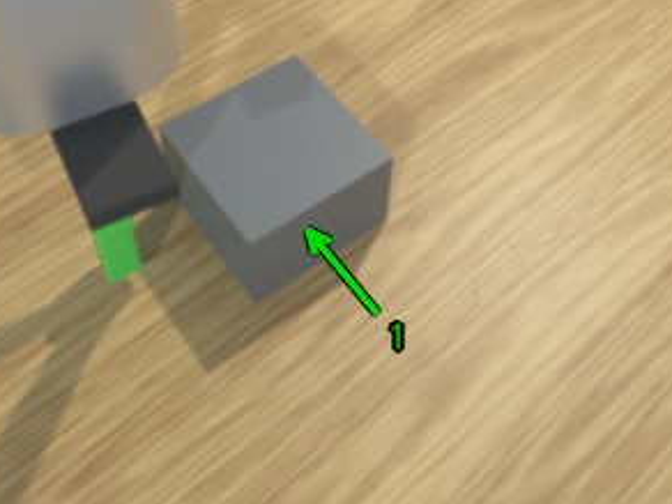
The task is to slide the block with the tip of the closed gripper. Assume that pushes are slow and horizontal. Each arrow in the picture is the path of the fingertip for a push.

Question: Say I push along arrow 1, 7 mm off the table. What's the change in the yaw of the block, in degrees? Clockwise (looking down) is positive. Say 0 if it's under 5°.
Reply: 0
